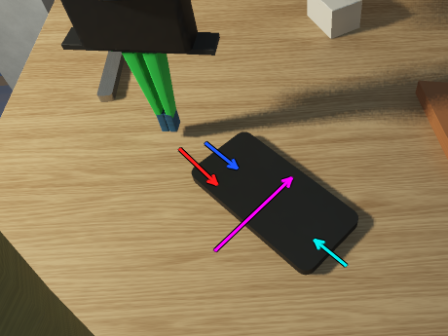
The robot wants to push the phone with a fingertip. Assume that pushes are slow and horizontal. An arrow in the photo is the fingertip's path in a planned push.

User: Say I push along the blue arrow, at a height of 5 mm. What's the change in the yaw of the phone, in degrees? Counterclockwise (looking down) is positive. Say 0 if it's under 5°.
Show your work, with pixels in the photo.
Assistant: The push goes from [206, 143] to [236, 167].
In the photo, it goes mostly right.
The center of mass is at [272, 196].
The push's line passes through the center of mass.
Pushing right, through the center of mass, slides it with almost no turn.
Answer: 0
